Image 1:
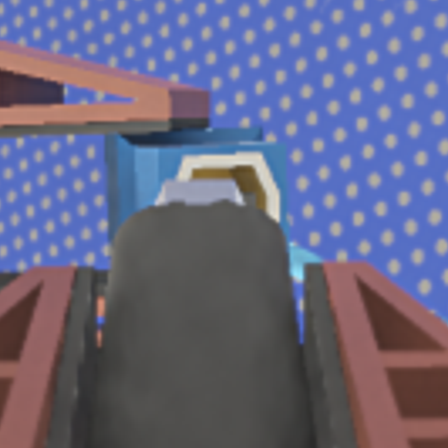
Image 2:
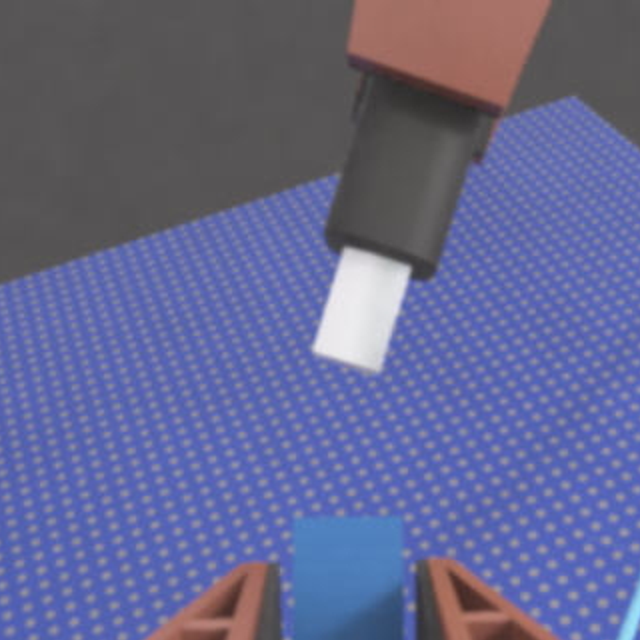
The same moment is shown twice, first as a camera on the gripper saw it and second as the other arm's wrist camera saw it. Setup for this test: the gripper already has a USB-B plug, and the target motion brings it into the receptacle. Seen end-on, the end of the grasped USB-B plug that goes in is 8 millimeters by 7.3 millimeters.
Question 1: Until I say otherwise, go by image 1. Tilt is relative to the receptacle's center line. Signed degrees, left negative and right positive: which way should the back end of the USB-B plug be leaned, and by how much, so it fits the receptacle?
+11°
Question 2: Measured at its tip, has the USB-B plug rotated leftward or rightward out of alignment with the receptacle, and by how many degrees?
Rightward, 11°
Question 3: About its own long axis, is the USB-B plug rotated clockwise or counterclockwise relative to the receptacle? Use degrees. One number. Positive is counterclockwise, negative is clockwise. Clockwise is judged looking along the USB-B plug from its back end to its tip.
0
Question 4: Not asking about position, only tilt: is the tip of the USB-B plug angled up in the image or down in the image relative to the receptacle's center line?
up
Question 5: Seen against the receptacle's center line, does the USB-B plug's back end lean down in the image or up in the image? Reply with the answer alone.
down
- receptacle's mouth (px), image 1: [225, 207]
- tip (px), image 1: [200, 220]
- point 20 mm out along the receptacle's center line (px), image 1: [278, 218]
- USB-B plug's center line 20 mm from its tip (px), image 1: [201, 324]
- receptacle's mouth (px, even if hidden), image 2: [347, 522]
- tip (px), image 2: [345, 365]
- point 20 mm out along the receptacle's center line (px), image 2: [345, 351]
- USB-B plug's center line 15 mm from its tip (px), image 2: [386, 233]
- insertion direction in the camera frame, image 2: [0.03, 0.99, -0.14]
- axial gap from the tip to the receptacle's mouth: 16.7 mm
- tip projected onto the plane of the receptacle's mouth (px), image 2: [347, 517]
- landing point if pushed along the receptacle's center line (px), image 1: [163, 210]
